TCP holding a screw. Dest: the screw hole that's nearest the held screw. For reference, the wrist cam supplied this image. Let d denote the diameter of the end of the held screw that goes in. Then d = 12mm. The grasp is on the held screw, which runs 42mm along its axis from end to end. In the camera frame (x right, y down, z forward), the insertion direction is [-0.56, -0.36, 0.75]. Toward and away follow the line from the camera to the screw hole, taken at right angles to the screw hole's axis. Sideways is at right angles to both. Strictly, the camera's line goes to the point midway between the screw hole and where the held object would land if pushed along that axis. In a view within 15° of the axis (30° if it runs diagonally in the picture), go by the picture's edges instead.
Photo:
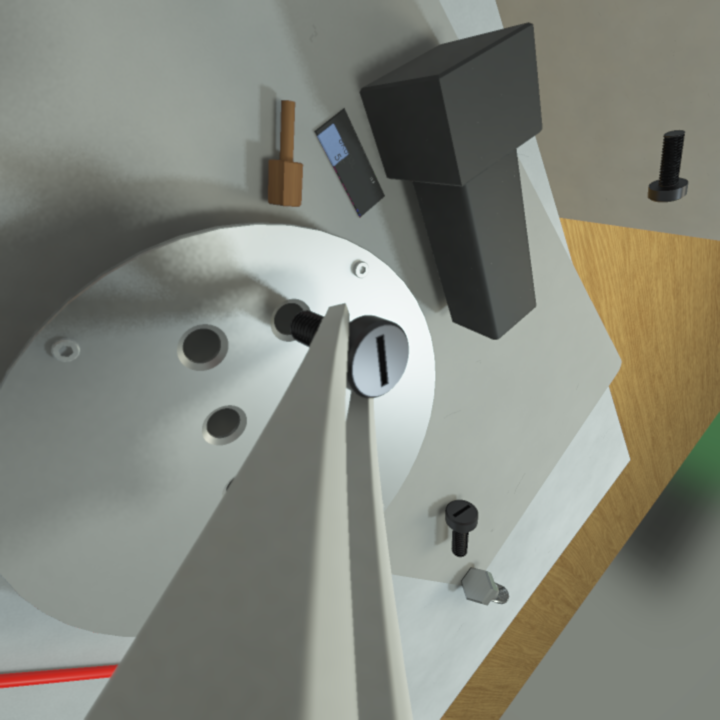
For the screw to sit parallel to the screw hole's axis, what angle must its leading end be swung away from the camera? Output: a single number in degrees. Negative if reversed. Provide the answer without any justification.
0
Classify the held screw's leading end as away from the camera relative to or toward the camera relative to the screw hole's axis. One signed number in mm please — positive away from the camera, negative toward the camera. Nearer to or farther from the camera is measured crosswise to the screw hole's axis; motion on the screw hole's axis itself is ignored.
0.5
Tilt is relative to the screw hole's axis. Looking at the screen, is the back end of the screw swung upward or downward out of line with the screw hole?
upward
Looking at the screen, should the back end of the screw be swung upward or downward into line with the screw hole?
downward
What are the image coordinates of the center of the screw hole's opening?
(291, 320)
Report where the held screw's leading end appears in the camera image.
(304, 326)
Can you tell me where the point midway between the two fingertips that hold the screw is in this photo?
(352, 342)
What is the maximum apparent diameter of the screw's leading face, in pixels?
33 px
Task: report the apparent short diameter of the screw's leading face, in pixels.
28 px
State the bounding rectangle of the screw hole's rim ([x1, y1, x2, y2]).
[275, 304, 307, 336]
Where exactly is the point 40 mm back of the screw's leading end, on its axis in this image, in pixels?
(378, 359)
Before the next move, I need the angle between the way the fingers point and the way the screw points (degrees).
43°
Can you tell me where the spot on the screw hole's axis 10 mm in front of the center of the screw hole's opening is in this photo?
(304, 329)
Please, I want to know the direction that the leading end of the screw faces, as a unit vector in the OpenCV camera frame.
[-0.62, -0.27, 0.74]
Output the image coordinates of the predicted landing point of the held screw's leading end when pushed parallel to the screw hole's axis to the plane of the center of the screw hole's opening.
(294, 319)
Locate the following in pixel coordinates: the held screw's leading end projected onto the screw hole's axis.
(301, 327)
